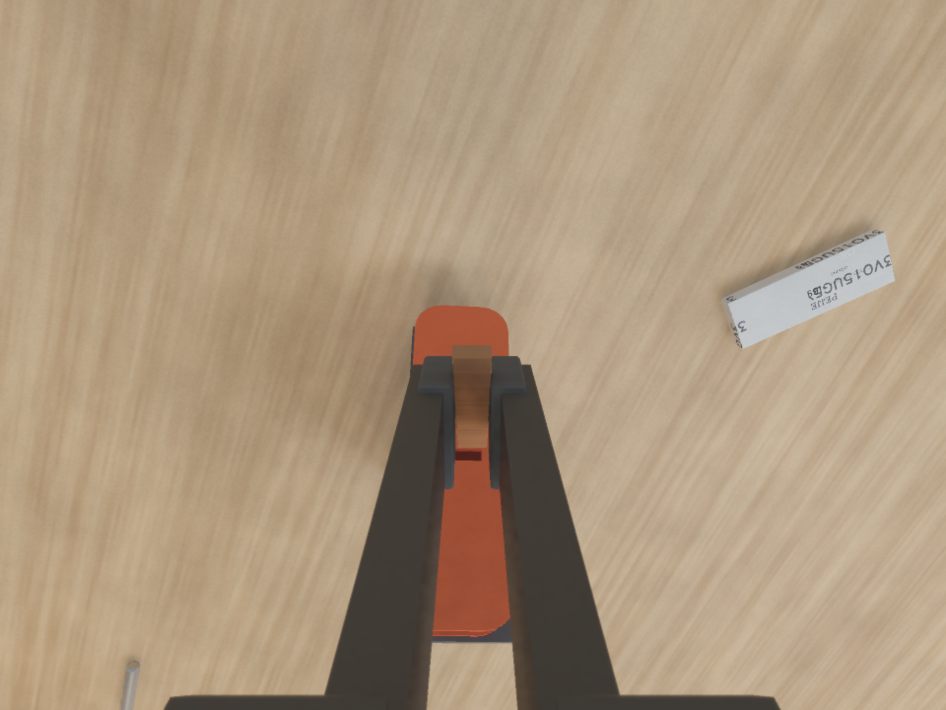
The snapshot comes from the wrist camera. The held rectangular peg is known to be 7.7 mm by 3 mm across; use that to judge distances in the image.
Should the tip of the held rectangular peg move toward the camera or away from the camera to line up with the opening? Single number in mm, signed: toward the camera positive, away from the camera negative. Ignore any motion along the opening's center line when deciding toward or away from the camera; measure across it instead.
+0.7
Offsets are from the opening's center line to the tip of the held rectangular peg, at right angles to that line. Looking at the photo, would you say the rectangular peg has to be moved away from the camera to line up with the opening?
No
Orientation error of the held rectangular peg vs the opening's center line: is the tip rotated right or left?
Right
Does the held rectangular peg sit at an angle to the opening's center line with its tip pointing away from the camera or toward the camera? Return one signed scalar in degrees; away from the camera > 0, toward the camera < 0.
+1
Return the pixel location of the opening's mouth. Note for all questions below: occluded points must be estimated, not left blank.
[467, 454]
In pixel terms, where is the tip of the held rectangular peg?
[472, 442]
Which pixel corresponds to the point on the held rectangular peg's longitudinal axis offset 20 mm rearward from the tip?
[472, 411]
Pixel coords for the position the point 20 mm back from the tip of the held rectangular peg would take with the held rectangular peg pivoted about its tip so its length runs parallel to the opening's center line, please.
[479, 411]
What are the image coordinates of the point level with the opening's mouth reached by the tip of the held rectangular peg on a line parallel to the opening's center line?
[469, 452]
